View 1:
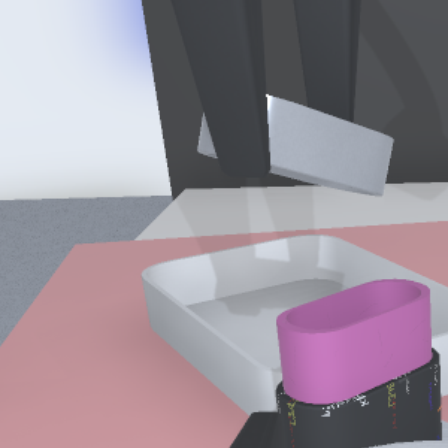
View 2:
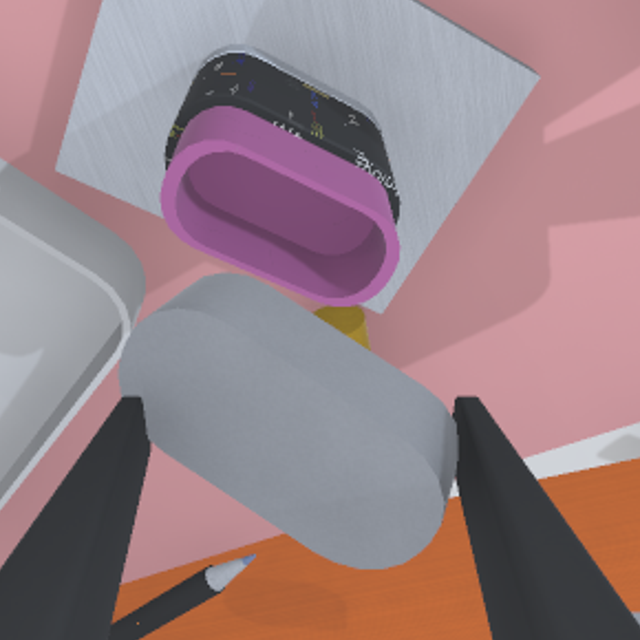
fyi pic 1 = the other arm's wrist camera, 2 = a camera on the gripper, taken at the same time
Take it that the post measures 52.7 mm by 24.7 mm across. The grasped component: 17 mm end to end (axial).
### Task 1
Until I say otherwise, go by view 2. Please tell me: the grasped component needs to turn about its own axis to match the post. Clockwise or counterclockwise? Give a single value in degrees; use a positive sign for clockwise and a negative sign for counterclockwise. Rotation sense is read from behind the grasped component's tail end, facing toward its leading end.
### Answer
0.8
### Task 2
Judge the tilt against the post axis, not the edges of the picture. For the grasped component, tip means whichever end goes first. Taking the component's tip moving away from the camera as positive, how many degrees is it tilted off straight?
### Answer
7.7°
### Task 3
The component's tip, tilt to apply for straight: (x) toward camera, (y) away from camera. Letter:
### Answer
x
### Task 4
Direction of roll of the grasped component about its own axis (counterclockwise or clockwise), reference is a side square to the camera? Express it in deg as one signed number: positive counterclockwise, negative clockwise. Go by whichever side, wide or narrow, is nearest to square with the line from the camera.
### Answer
2.0
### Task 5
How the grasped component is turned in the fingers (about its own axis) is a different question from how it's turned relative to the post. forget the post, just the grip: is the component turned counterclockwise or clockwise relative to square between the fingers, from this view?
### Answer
clockwise
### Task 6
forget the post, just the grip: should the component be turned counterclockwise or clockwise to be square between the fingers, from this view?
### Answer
counterclockwise
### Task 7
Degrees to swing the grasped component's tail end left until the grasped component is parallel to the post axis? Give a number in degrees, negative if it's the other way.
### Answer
-20.2
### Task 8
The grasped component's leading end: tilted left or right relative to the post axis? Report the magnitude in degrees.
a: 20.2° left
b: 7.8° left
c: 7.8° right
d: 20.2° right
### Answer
d
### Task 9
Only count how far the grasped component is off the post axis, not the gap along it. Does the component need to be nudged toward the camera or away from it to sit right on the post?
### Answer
Toward it
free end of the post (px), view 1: (356, 304)
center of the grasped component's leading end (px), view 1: (295, 175)
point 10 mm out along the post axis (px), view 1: (353, 272)
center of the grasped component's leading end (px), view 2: (308, 396)
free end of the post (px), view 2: (283, 230)
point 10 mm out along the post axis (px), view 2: (282, 252)
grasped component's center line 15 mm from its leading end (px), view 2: (277, 440)
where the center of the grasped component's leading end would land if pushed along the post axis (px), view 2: (306, 286)
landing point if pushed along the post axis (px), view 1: (307, 306)
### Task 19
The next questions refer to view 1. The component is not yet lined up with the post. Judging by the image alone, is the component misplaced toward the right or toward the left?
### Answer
Toward the left
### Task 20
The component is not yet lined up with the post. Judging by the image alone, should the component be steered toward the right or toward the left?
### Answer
Toward the right
